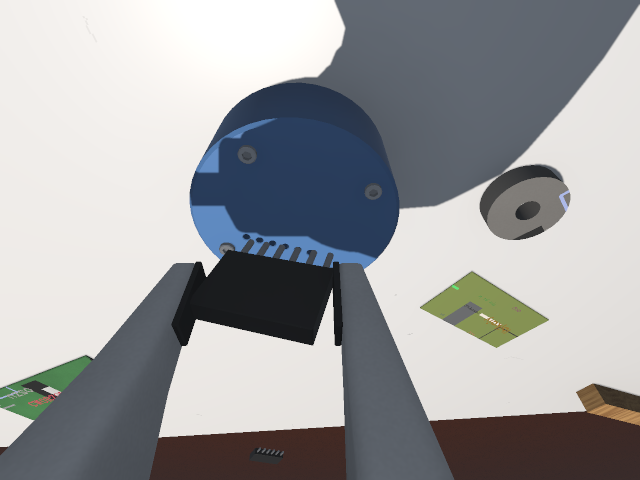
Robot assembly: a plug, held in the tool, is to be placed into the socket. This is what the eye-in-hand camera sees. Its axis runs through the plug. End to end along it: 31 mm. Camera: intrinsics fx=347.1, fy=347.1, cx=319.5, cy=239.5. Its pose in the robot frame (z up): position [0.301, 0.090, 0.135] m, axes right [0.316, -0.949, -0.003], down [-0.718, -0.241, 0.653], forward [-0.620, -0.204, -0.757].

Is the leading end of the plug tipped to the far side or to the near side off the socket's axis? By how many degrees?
2° to the far side
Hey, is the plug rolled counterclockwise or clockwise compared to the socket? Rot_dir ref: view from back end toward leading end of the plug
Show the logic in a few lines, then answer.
Across its leading end, its midline runs from (249, 241) to (332, 255)
Matched to the socket, that would run from (250, 230) to (330, 265)
So it's rolled about 18° counterclockwise
Final answer: Counterclockwise
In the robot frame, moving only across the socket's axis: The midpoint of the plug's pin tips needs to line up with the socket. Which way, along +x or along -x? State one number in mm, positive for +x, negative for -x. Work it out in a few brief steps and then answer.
Move right ≈ -3.9 mm, along [0.16, -0.99, 0.00]
Move to the far side ≈ 18.9 mm, along [-0.99, -0.16, 0.00]
x: -3.9 × 0.16 + 18.9 × -0.99 = -19.3 mm
Final answer: -19.3
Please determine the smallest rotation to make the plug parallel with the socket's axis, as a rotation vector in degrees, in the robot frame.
[15, 0, 0]
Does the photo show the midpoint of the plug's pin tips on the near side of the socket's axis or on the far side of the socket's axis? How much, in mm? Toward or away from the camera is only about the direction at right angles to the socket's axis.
18.9 mm to the near side
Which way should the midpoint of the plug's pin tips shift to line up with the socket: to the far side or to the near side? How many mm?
18.9 mm to the far side
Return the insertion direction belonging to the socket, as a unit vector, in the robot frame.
[0.00, 0.00, -1.00]
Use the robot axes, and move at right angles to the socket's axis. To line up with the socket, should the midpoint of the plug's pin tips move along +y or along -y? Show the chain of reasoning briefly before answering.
Move right ≈ -3.9 mm, along [0.16, -0.99, 0.00]
Move to the far side ≈ 18.9 mm, along [-0.99, -0.16, 0.00]
y: -3.9 × -0.99 + 18.9 × -0.16 = 0.8 mm
Final answer: +y
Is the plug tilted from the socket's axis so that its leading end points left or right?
Right
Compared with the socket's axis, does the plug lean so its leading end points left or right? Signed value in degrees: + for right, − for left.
15
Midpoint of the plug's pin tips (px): (290, 248)
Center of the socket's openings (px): (279, 245)
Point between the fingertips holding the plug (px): (268, 271)
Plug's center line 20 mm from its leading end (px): (265, 293)
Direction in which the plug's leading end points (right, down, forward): [0.25, -0.57, 0.78]
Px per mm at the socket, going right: 2.6
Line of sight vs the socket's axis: 42°
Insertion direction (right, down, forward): [0.00, -0.65, 0.76]
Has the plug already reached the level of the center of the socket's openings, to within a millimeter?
No
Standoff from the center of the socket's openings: 21.7 mm
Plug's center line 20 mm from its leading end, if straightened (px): (284, 299)
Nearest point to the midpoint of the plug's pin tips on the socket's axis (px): (273, 287)
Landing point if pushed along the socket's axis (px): (294, 207)
